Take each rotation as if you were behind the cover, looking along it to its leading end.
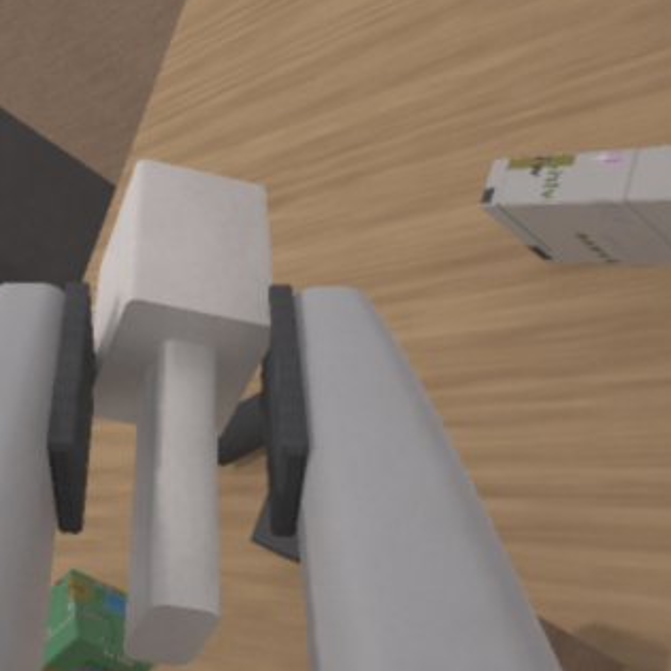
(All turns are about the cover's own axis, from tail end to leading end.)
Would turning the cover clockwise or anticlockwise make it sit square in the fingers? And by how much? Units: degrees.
anticlockwise, 16 degrees
